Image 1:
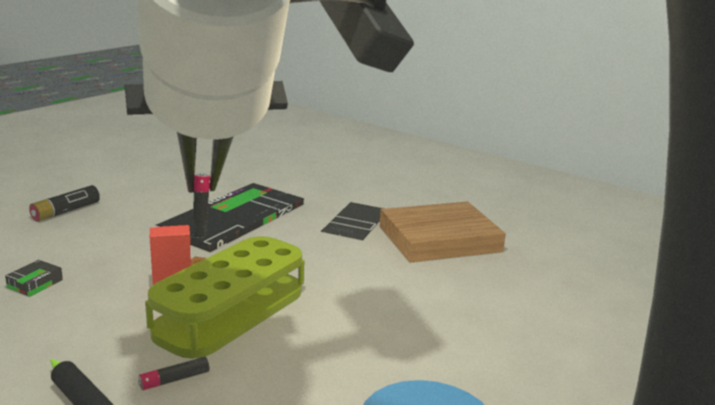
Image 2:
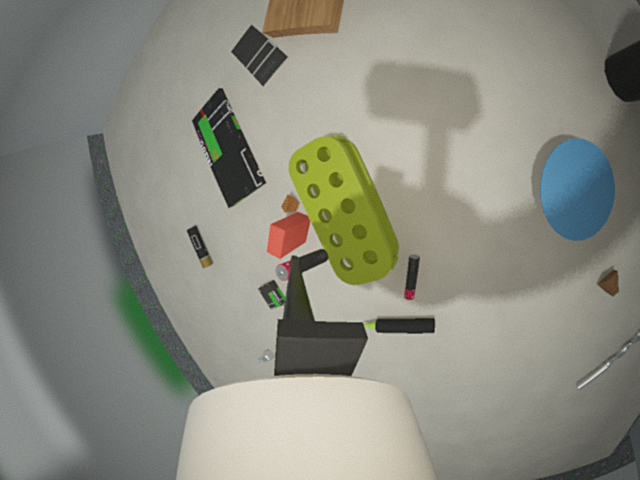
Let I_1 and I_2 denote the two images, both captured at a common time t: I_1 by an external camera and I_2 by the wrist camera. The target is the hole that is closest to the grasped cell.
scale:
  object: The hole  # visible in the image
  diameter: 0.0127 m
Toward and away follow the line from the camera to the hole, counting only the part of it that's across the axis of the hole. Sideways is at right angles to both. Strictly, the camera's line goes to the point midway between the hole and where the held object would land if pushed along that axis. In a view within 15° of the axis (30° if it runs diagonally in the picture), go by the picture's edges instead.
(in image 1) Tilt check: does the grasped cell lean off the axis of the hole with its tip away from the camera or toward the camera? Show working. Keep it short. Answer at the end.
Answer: If it were straight, the grasped cell would be seen about 65° from end-on
It's seen about 74° from end-on
Its back end leans 74 - 65 = 9° away from the camera, so its tip points toward the camera
Answer: Toward
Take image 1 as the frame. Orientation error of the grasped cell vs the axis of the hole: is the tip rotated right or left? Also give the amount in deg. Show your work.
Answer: Tip at [199, 235]
30 mm back along its center line: [201, 194]
If it were straight, that would be at [197, 196]
The difference has a component of 3.5 px right
At about 1.48 px/mm, that's 3.5 / 1.48 = 2.4 mm
Its back end leans asin(2.4 / 30) = 5° that way, so its tip points left
Answer: Left, 5°
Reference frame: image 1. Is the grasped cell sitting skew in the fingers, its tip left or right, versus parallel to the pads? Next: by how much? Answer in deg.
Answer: Left, 5°
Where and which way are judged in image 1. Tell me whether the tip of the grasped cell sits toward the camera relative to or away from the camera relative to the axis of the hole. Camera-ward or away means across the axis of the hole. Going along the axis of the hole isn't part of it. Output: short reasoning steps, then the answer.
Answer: Image 1: tip at [199, 235], hole at [198, 275]
Image 2: tip at [322, 255], hole at [336, 240]
Let g be the gap along the axis, d the offset away from image 1's camera, and s the offset to the right in image 1
s ≈ 1.4 mm
In image 1 it looks 27.7 mm out along the axis: 0.88 g + 0.48 d = 27.7
In image 2 it looks 2.5 mm across the axis (down is positive): -0.87 d - 0.49 s = 2.5
Solving: g = 33.5 mm, d = -3.7 mm
Answer: Toward
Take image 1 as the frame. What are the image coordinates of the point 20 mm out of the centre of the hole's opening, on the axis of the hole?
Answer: [197, 250]
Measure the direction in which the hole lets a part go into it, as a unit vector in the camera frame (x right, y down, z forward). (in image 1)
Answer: [-0.05, 0.92, 0.39]
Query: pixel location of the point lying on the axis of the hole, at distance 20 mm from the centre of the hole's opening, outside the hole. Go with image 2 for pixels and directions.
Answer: [325, 248]
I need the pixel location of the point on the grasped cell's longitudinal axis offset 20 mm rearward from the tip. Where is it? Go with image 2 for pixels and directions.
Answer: [306, 262]
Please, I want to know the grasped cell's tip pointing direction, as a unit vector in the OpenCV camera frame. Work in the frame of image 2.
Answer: [0.56, -0.18, 0.81]
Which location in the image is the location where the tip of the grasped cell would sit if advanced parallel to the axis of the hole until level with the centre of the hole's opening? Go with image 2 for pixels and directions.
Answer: [340, 240]
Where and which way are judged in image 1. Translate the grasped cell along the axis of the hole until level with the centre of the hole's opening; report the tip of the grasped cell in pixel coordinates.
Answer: [200, 277]
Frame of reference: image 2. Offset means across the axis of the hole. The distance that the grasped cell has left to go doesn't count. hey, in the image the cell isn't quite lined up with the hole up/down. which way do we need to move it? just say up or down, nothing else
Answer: up
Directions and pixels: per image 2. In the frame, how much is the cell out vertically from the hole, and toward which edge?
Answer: 2.5 mm, toward the bottom edge
